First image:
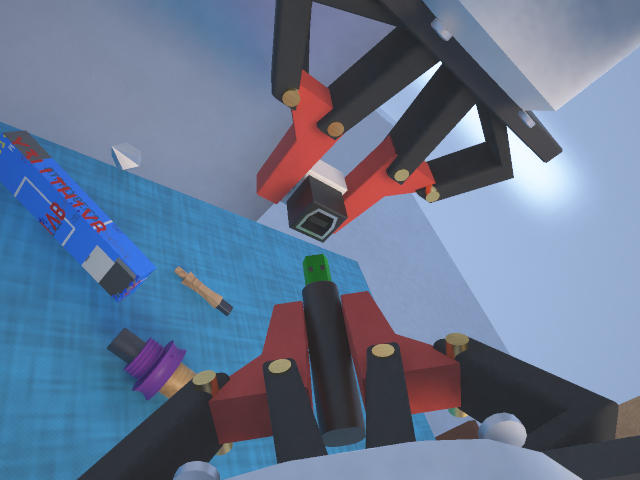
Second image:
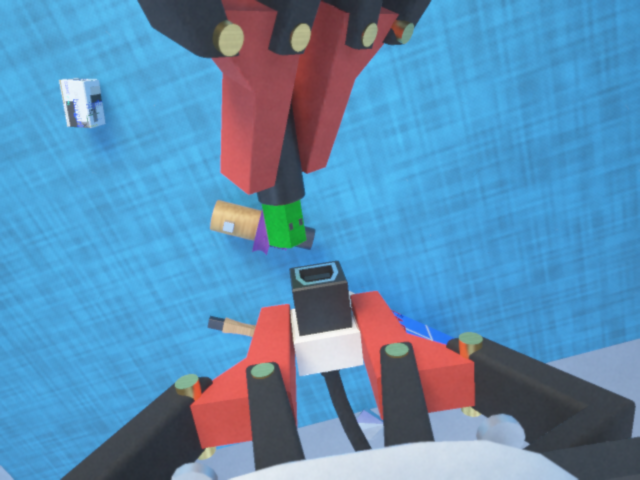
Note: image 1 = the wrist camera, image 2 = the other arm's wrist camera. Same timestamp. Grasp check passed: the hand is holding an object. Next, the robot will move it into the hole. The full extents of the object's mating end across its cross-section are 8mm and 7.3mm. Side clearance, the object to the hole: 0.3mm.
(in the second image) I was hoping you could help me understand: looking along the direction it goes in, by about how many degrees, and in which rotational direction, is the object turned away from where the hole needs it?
41° counterclockwise
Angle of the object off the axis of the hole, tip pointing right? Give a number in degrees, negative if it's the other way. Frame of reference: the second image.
+1
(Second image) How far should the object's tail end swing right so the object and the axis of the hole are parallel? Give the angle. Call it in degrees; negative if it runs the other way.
+1
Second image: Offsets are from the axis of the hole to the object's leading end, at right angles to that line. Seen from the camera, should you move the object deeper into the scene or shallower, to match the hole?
Shallower
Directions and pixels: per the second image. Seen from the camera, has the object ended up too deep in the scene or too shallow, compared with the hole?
Too deep
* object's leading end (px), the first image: (315, 262)
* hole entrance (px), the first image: (318, 223)
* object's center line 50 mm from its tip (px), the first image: (340, 422)
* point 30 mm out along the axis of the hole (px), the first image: (332, 302)
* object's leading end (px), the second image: (289, 242)
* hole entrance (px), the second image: (316, 273)
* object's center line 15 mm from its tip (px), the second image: (280, 187)
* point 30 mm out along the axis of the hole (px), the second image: (300, 153)
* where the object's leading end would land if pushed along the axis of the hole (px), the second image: (292, 260)
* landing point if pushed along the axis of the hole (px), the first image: (313, 249)
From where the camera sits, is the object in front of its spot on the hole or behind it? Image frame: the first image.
behind
